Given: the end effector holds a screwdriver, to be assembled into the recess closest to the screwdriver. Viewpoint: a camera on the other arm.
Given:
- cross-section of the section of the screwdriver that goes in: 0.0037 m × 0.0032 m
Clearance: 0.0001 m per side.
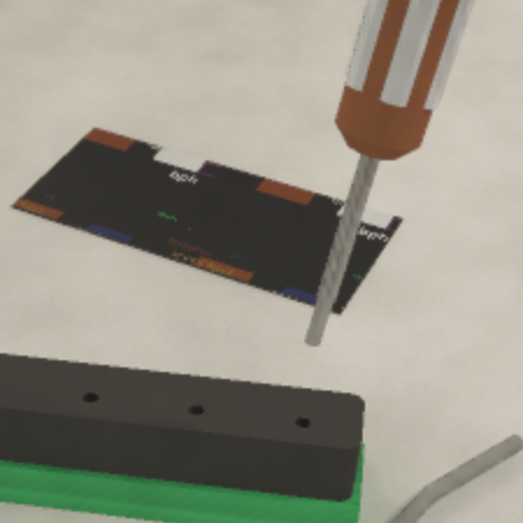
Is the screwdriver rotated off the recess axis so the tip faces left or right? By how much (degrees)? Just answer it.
left, 10°
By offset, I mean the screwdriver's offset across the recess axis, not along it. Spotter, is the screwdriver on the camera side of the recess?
Yes
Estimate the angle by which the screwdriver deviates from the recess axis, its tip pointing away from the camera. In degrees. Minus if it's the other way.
-6
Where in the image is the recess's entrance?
[303, 422]
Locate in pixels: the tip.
[312, 342]
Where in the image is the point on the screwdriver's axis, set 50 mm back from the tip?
[393, 83]
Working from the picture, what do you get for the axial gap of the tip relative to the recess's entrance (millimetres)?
22.5 mm
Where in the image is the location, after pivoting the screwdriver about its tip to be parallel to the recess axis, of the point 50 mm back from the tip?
[344, 83]
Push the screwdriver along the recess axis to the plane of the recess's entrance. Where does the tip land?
[301, 432]
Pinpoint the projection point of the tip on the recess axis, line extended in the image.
[314, 333]
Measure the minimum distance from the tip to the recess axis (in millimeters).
3.8 mm
